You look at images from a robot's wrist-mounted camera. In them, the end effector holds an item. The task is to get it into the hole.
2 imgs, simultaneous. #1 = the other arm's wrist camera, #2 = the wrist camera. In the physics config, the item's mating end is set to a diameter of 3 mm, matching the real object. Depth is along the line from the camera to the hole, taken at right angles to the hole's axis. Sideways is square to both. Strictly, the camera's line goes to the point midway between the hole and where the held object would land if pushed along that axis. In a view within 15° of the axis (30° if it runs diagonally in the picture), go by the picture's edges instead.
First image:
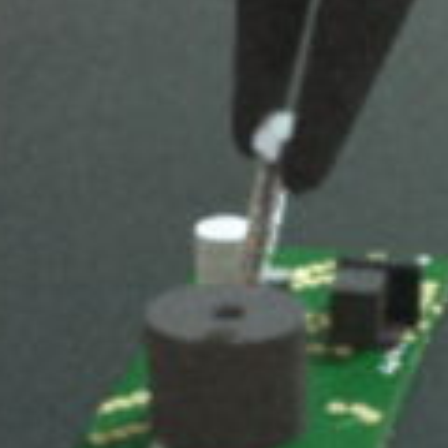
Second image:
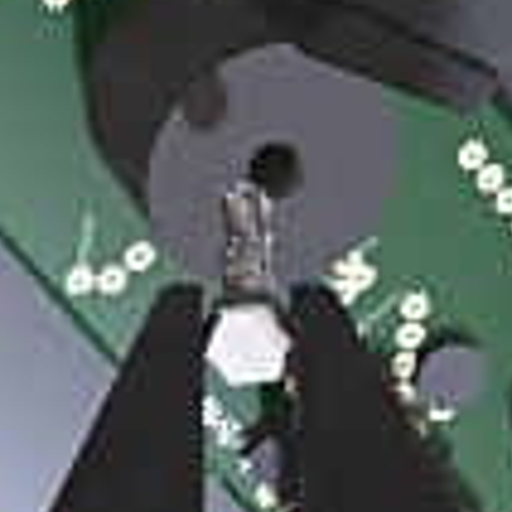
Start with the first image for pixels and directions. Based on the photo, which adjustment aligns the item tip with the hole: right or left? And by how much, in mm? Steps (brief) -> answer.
Tip at [248, 281], hole at [226, 311]
Gap along the axis ≈ 4.4 mm
Pushed straight in, it lands at [249, 322]
Its miss has a component of 22.3 px right
Scale that way ≈ 9.92 px/mm
Offset = 22.3 / 9.92 = 2.2 mm
Answer: 2.2 mm left
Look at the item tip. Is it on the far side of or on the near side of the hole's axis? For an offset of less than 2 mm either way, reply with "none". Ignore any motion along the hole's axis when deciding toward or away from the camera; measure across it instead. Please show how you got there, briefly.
The first image: tip at [248, 281], hole at [226, 311]
The second image: tip at [243, 204], hole at [276, 169]
Let g be the gap along the axis, d the offset away from the first image's camera, and s the offset to the right in the first image
s ≈ 2.2 mm
In the first image it looks 3.0 mm out along the axis: 0.93 g + 0.37 d = 3.0
In the second image it looks 0.3 mm out along the axis: 0.54 g + 0.82 d + 0.19 s = 0.3
Solving: g = 4.4 mm, d = -3.1 mm
Answer: near side
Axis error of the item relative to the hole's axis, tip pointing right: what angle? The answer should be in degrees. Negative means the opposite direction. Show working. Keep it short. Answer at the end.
Tip at [248, 281]
10 mm back along its center line: [267, 199]
If it were straight, that would be at [247, 185]
The difference has a component of 19.8 px right
At about 10.27 px/mm, that's 19.8 / 10.27 = 1.9 mm
Its rear end leans asin(1.9 / 10) = 11° that way, so its tip points left
Answer: -11
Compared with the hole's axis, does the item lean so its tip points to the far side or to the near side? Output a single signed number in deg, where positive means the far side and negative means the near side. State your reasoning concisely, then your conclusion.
If it were straight, the item would be seen about 69° from end-on
It's seen about 54° from end-on
Its rear end leans 69 - 54 = 15° to the near side, so its tip points to the far side
Answer: 15
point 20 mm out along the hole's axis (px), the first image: [223, 121]
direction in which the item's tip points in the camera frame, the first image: [-0.20, 0.73, 0.65]
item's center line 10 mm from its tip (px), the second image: [245, 278]
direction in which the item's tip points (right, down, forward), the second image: [0.01, -0.29, 0.96]
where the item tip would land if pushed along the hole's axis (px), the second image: [218, 174]
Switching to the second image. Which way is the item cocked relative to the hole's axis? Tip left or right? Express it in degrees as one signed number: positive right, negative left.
14
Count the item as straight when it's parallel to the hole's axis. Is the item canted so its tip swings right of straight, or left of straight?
Right
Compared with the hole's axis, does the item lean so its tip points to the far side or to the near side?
far side
